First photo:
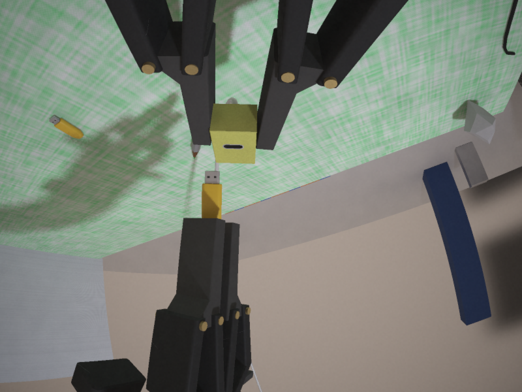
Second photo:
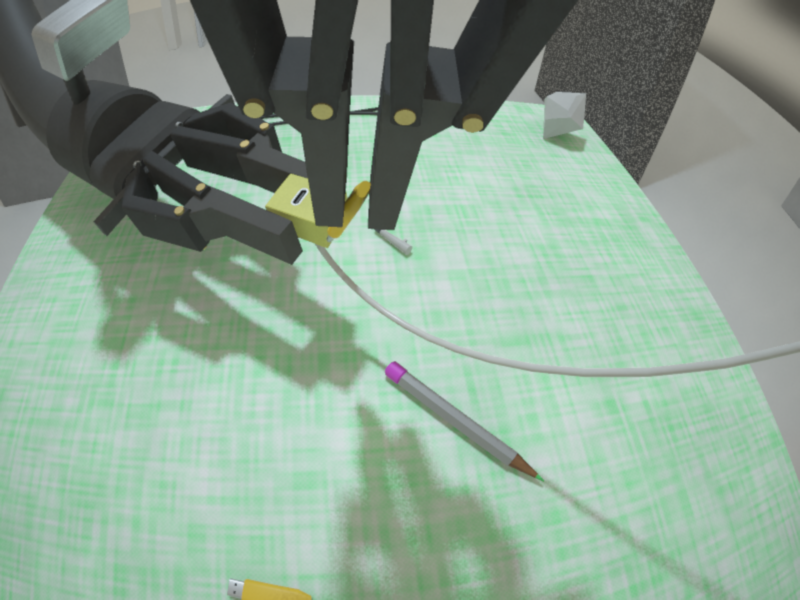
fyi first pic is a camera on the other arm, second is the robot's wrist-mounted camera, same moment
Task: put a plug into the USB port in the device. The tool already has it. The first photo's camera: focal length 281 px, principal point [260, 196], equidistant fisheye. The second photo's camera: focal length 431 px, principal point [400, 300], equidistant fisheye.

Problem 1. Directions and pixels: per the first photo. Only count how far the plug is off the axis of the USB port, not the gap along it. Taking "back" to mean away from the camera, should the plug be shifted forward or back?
forward
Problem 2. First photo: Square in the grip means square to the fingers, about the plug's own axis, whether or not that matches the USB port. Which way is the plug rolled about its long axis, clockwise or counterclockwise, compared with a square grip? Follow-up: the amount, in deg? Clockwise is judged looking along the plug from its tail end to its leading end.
Clockwise, 24 degrees
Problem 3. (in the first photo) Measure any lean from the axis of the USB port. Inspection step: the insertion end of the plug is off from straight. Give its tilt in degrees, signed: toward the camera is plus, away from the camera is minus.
27°
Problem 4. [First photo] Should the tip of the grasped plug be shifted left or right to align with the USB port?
Right
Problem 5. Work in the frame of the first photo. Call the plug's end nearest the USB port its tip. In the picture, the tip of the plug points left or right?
left
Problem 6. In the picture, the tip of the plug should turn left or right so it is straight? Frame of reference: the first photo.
right
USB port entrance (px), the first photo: [233, 146]
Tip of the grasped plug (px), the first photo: [212, 170]
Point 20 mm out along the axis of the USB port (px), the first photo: [230, 185]
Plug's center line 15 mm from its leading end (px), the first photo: [211, 198]
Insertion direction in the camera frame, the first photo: [0.02, -0.93, 0.37]
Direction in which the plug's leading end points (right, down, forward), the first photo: [0.04, -0.99, -0.10]
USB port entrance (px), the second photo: [299, 196]
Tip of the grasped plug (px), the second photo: [332, 233]
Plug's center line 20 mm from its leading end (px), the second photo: [348, 211]
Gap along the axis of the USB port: 1 mm
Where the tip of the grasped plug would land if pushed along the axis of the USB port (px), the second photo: [333, 235]
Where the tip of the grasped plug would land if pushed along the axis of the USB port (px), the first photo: [212, 169]
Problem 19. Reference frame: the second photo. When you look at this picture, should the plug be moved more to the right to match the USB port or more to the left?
left
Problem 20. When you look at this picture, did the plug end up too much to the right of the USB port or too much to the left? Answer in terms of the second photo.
right
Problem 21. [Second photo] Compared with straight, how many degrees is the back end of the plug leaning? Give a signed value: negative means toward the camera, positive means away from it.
-20°
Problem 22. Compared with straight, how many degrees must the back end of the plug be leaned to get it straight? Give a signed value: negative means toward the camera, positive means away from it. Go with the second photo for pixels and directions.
+20°
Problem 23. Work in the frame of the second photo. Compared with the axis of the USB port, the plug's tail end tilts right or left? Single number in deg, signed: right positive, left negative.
20
